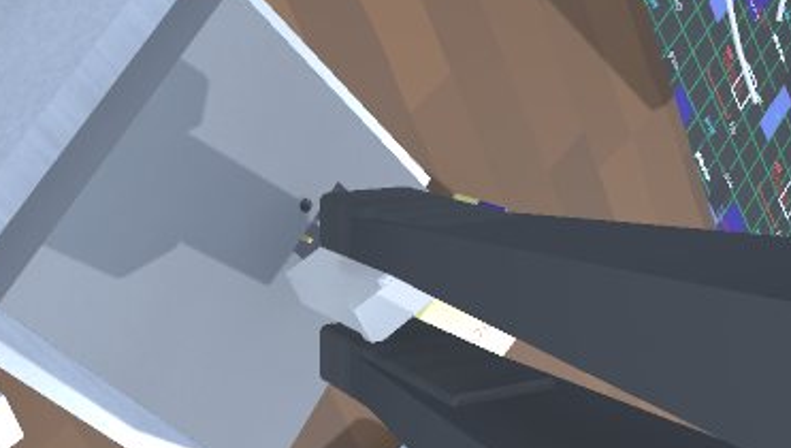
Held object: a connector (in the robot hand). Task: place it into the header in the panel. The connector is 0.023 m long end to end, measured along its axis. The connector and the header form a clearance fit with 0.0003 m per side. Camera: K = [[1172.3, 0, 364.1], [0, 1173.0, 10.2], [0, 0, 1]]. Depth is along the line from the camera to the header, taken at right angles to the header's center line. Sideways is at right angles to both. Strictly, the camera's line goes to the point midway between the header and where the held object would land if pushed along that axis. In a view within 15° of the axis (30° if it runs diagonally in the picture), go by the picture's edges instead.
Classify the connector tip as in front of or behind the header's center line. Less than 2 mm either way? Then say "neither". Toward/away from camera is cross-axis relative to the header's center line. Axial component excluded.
neither
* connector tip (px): (324, 264)
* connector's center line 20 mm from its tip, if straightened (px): (417, 301)
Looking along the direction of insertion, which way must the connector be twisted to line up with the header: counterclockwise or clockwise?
counterclockwise
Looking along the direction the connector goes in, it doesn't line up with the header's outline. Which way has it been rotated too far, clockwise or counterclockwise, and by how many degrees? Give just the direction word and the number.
clockwise 20
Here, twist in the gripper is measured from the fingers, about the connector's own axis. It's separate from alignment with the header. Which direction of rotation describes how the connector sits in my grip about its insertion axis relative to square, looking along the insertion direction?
Counterclockwise
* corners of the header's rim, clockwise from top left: (338, 180), (359, 202), (316, 271), (293, 250)
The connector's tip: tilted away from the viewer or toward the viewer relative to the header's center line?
away
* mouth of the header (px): (327, 226)
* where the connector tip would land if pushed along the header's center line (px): (312, 259)
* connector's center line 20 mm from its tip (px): (390, 292)
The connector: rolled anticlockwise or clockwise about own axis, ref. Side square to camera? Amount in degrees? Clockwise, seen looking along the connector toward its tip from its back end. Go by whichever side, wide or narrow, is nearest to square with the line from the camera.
clockwise, 34°
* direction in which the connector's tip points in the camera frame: [-0.47, 0.00, 0.88]
